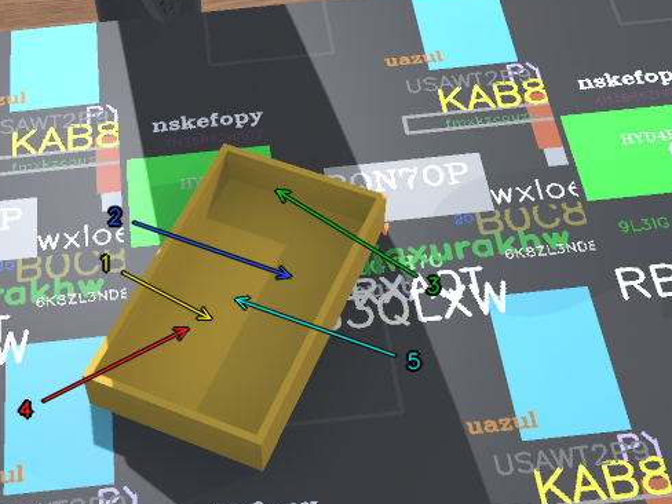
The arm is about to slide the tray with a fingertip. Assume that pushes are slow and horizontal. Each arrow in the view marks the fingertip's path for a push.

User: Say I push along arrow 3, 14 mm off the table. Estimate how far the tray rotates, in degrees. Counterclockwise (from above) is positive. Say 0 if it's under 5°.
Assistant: 33

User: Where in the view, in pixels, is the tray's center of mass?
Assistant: [242, 302]

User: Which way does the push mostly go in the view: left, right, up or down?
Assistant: left

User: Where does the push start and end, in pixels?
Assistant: From [416, 275] to [277, 191]
